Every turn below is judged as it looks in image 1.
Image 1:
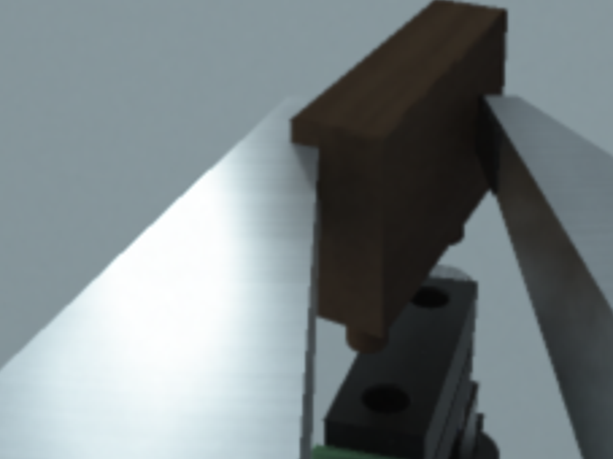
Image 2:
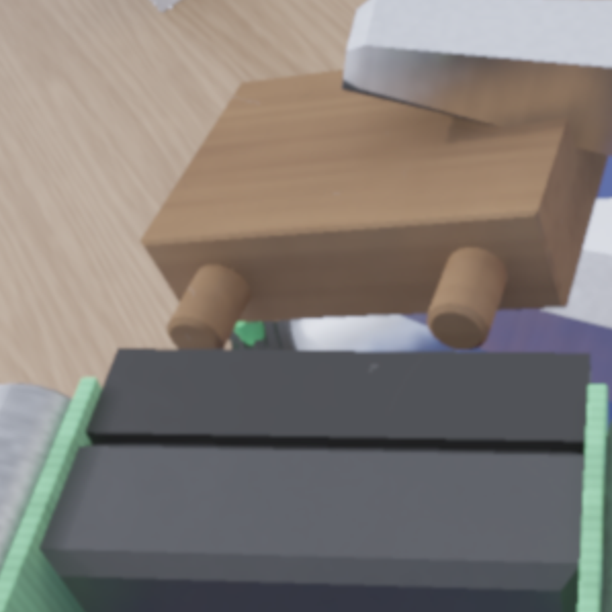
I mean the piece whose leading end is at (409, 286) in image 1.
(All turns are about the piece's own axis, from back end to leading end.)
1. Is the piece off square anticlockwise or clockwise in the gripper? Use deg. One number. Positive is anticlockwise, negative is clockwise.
-28
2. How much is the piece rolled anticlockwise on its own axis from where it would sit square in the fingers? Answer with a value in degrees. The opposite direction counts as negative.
-28
